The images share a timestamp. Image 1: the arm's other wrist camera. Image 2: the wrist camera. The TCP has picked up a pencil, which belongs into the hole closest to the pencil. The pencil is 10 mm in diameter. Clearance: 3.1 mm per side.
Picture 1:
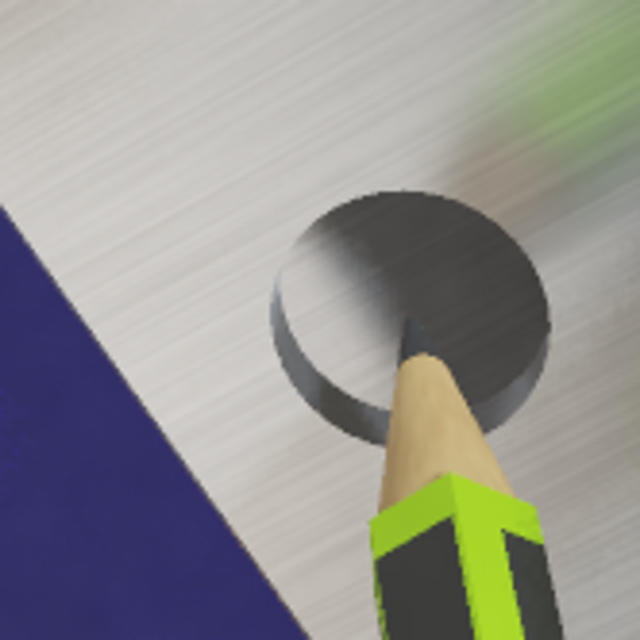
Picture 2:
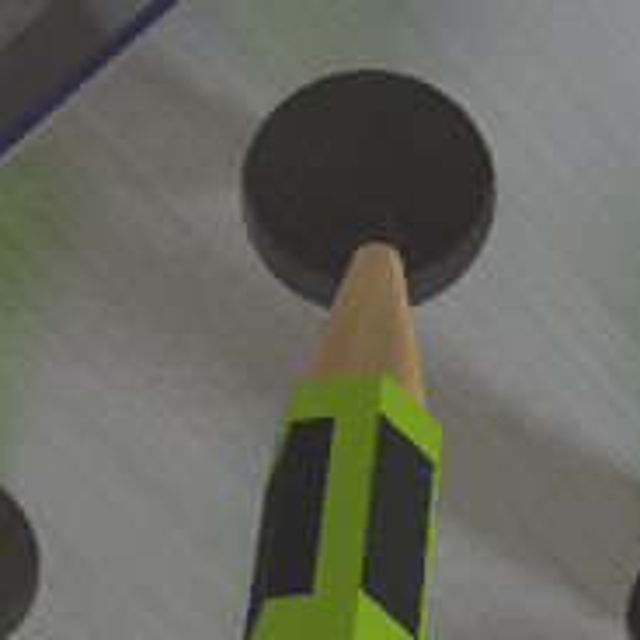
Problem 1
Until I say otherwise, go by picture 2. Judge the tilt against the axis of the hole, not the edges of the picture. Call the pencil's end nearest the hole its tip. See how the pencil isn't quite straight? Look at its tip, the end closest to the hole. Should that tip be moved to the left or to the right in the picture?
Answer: Left
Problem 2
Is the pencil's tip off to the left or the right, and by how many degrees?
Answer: The right, 5°
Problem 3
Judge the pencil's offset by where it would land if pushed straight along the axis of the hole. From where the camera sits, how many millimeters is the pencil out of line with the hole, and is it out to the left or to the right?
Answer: 0.9 mm, to the right
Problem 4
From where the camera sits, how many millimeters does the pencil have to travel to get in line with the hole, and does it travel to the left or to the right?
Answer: 0.9 mm, to the left
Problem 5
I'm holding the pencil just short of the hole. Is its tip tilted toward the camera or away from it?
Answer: Toward the camera.
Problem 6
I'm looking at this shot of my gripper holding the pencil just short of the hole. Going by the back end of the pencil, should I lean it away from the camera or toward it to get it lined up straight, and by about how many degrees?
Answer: Toward the camera, 10°
